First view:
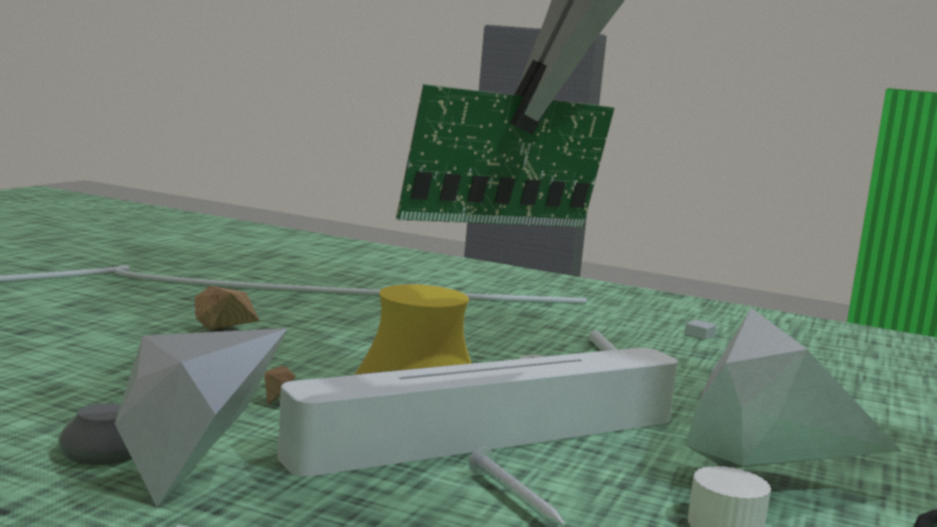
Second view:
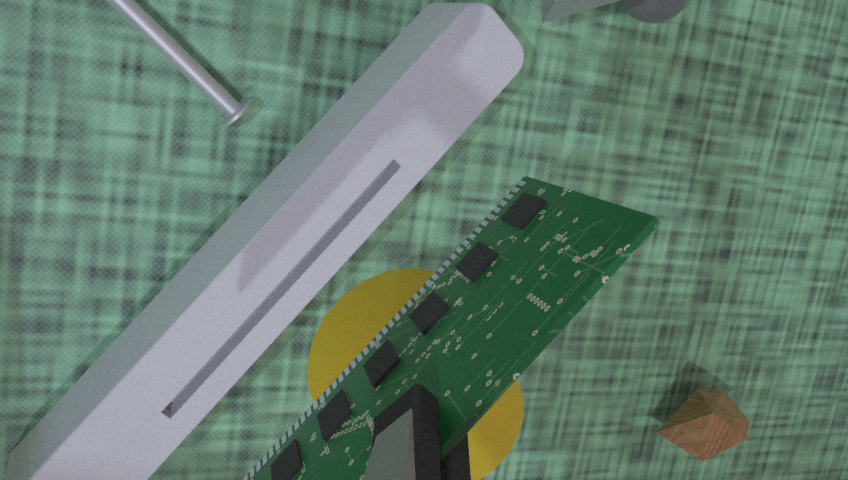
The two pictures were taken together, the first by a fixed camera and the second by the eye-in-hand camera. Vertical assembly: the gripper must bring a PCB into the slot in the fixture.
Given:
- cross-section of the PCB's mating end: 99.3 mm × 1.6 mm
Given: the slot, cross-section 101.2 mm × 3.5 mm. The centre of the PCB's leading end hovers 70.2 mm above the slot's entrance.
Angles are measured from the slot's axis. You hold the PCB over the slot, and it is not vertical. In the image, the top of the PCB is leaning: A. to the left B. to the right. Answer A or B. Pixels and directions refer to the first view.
B
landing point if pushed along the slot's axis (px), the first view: (480,372)

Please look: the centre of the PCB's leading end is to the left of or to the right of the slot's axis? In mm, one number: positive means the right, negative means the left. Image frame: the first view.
-6.5

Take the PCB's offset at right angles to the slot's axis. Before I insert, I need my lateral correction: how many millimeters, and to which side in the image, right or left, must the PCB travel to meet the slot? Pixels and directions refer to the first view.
6.5 mm, right
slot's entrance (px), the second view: (283,287)

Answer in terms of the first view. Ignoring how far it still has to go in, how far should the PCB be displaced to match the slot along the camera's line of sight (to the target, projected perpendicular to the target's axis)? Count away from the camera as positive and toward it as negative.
+8.7 mm
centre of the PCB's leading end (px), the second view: (374,342)
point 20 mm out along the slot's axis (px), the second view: (299,309)
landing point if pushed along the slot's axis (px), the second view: (298,254)
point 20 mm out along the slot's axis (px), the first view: (499,327)
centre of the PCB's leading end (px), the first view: (494,223)
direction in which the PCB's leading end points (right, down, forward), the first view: [-0.21, 0.92, 0.32]
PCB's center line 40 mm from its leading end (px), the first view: (514,137)
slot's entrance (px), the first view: (495,368)

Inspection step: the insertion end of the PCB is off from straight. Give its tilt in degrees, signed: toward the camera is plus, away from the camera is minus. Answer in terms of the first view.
-7°

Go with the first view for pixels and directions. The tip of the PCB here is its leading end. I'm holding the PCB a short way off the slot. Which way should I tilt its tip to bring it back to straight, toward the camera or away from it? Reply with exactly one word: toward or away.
toward

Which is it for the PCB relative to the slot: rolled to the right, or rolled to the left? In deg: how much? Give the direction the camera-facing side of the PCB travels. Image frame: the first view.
0 degrees

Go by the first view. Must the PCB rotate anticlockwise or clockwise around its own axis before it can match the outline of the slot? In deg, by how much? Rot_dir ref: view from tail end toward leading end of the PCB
0 degrees
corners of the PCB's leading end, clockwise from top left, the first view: (401,219), (576,226), (578,227), (402,220)

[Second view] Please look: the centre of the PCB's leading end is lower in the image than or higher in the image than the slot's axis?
higher

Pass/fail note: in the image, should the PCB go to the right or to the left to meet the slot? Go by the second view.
To the left

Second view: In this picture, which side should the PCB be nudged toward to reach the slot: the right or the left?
It should be nudged toward the left.
